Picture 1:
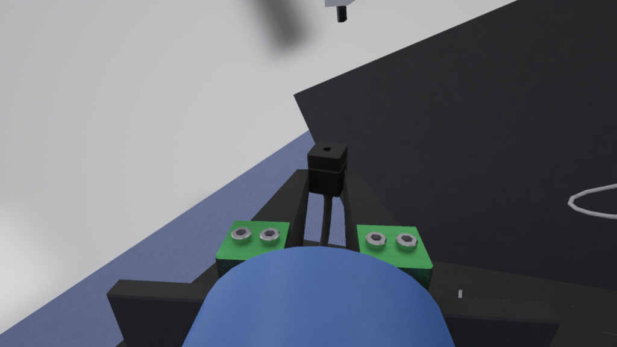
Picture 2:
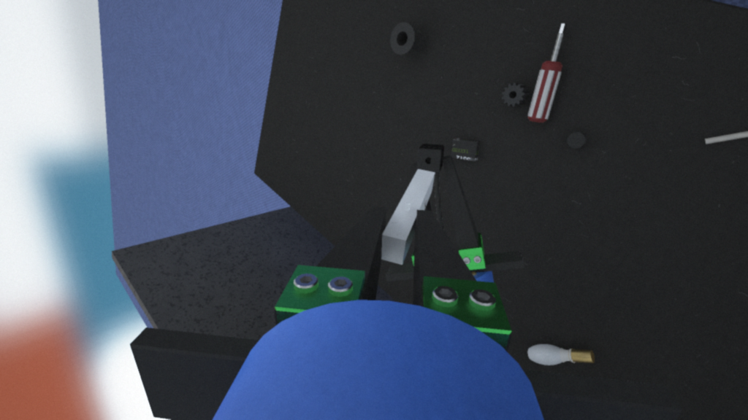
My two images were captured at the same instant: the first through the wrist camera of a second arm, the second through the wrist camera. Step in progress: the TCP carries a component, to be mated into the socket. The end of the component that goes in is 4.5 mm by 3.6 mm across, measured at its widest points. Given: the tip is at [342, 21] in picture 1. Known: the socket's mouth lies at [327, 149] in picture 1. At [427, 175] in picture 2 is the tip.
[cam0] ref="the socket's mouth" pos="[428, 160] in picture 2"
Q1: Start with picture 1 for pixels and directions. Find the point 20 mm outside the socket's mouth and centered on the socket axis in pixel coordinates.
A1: [327, 112]
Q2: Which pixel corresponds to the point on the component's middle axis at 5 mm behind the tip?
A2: [341, 8]
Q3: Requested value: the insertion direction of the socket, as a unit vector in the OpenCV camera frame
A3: [0.05, 0.87, 0.49]
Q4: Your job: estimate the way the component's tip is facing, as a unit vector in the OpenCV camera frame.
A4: [0.15, 0.78, 0.61]
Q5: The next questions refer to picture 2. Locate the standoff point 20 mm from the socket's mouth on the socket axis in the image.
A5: [425, 166]
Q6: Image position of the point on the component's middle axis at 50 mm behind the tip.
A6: [407, 217]
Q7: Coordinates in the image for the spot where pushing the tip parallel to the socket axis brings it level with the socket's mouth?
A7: [437, 156]
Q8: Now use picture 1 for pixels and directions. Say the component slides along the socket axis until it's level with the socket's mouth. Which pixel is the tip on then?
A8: [341, 147]
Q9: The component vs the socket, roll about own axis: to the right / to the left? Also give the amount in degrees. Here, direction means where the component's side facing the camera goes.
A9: Can't tell exactly from this view: somewhere between 19 deg left and 20 deg right. I'd look again from closer, or from another side.
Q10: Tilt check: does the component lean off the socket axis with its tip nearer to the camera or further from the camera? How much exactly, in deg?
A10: Hard to tell from this view: probably between 7 deg nearer and 21 deg further. I'd look again from closer, or from another side.
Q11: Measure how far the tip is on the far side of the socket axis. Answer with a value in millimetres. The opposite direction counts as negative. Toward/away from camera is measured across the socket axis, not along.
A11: 1.6
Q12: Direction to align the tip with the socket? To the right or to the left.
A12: left
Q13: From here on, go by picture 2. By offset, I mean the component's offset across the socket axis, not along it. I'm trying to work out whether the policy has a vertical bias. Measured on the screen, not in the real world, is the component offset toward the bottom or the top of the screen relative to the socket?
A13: Top
